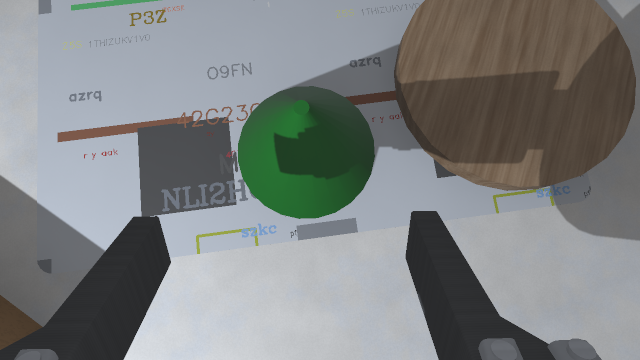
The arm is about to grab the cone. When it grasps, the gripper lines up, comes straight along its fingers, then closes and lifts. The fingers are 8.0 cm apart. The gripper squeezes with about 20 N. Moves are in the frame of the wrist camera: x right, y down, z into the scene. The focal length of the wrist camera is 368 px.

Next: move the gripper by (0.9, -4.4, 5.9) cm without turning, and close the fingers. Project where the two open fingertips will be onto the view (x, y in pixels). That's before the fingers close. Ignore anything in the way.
(234, 131) and (397, 128)

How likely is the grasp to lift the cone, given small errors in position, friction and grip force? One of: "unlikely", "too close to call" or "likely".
too close to call
